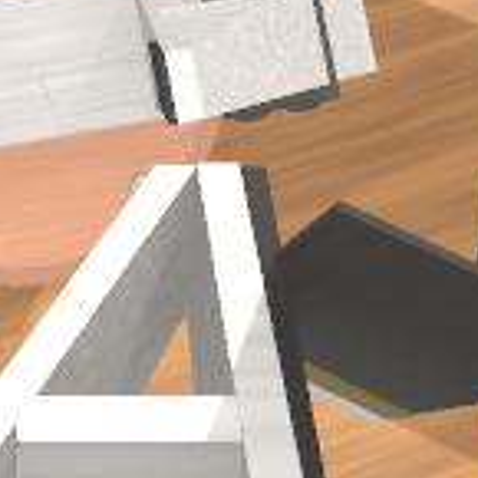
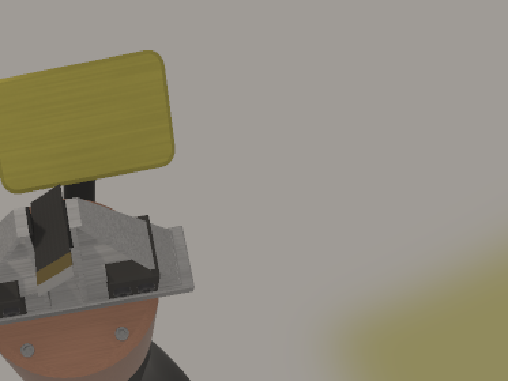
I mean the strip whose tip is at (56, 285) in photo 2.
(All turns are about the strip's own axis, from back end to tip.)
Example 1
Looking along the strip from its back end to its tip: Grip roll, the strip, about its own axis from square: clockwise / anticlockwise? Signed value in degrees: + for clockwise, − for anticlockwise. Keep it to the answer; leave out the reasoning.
25
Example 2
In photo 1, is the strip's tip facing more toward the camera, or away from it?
away
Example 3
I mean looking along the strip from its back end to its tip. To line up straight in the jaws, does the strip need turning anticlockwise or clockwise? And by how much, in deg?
anticlockwise, 25°
